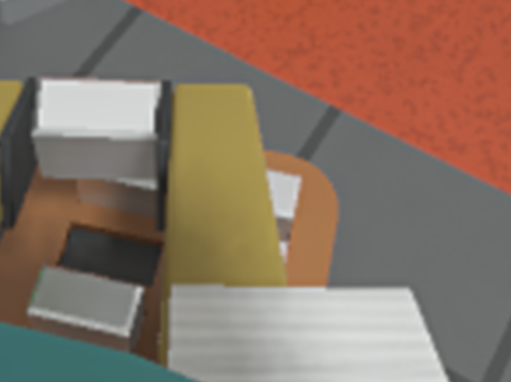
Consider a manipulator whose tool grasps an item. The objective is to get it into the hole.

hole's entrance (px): x=110, y=253
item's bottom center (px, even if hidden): x=101, y=154
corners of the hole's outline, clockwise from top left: x=71, y=221, x=164, y=241, x=151, y=287, x=56, y=266
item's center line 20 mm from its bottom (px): x=97, y=106
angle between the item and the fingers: 47 degrees
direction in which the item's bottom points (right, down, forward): [-0.05, 0.42, 0.91]
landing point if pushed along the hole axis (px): x=112, y=247

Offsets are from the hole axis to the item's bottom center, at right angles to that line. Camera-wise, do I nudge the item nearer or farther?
nearer

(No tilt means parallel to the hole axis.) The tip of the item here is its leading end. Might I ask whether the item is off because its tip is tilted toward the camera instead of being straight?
No

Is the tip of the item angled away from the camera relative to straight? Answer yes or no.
yes

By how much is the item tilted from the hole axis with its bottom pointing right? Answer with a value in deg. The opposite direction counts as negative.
-1

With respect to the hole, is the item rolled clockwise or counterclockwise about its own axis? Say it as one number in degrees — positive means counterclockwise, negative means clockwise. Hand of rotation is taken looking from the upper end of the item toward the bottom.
13
